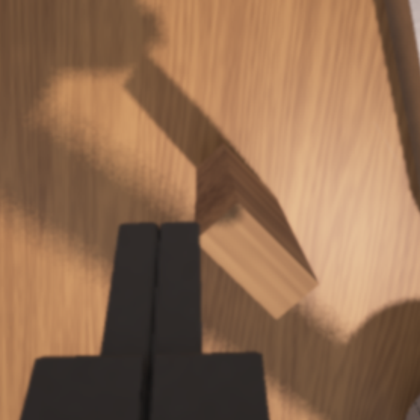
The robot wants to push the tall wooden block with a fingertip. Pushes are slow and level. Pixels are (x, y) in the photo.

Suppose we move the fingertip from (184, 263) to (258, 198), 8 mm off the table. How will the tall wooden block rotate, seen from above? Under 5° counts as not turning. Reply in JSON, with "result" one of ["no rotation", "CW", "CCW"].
{"result": "CCW"}
